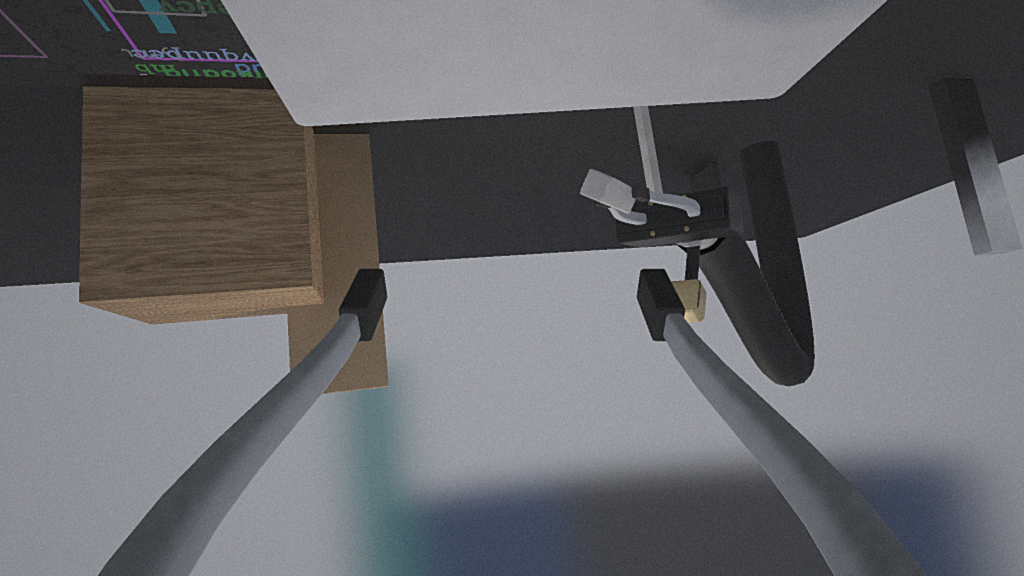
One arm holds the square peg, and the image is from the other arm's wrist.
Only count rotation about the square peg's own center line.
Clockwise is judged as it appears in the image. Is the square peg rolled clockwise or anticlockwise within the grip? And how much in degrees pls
30° clockwise
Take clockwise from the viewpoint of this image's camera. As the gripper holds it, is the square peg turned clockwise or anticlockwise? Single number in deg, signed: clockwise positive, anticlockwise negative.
30
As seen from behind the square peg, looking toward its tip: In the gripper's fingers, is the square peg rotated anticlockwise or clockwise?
anticlockwise
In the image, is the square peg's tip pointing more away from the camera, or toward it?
toward
